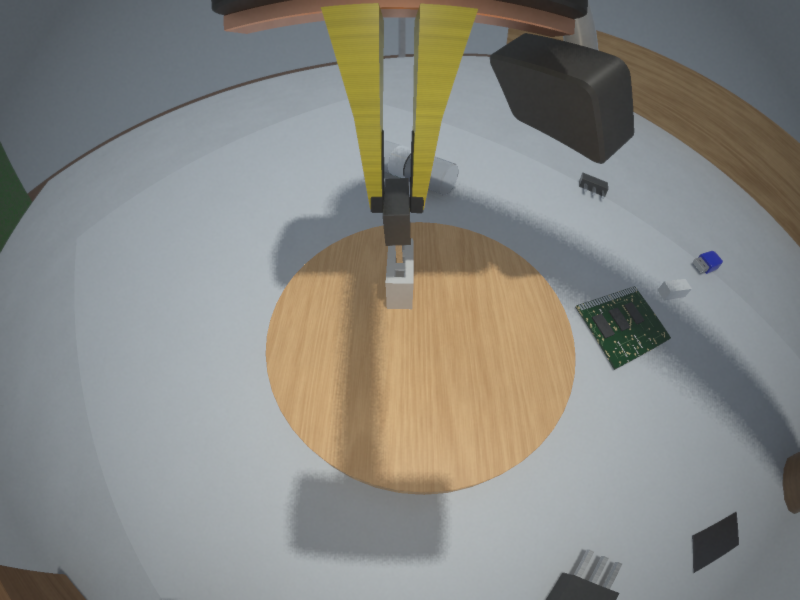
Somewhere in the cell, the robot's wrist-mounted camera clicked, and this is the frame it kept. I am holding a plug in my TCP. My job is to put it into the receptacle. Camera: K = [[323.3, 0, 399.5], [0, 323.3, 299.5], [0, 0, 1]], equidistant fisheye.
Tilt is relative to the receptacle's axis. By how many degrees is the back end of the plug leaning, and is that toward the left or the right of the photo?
3°, toward the left.

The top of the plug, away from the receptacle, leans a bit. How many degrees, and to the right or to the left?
3° to the left
